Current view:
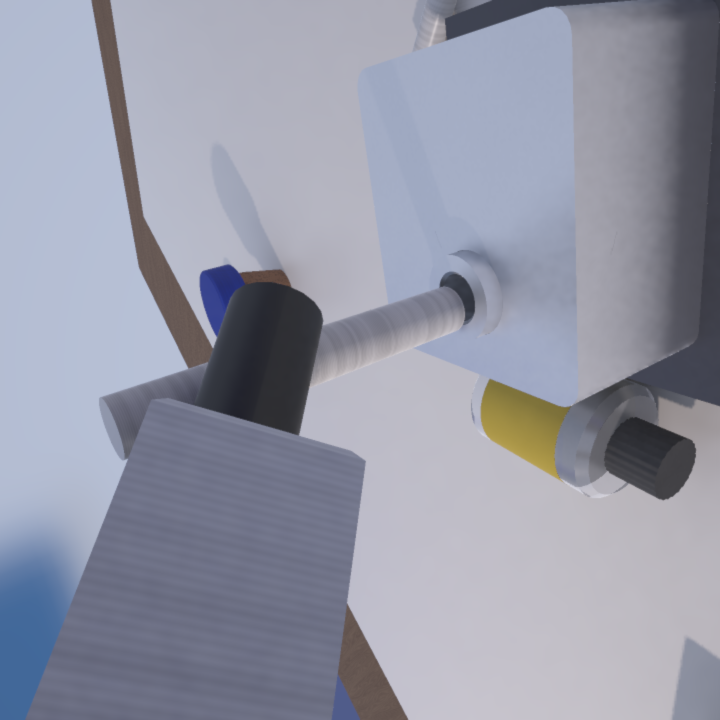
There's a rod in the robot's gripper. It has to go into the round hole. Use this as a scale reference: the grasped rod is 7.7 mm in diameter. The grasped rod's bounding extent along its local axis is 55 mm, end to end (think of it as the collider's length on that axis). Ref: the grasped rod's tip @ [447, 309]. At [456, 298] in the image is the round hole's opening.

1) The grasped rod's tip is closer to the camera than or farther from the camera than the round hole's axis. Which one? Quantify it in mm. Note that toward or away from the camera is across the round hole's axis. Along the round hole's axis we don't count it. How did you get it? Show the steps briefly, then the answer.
Tip at [447, 309], round hole at [456, 298]
Gap along the axis ≈ 0.7 mm
Pushed straight in, it lands at [450, 308]
Its miss has a component of 8.7 px farther from the camera
Scale that way ≈ 3.62 px/mm
Offset = 8.7 / 3.62 = 2.4 mm
=> 2.4 mm farther
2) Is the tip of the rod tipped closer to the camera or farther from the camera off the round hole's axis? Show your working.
If it were straight, the rod would be seen about 55° from end-on
It's seen about 47° from end-on
Its tail end leans 55 - 47 = 8° closer to the camera, so its tip points farther from the camera
=> farther
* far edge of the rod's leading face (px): [432, 314]
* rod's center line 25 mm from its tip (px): [323, 353]
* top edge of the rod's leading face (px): [439, 287]
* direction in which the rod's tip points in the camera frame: [0.79, -0.30, 0.54]
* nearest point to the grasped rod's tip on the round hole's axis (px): [453, 299]
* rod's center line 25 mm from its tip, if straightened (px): [314, 356]
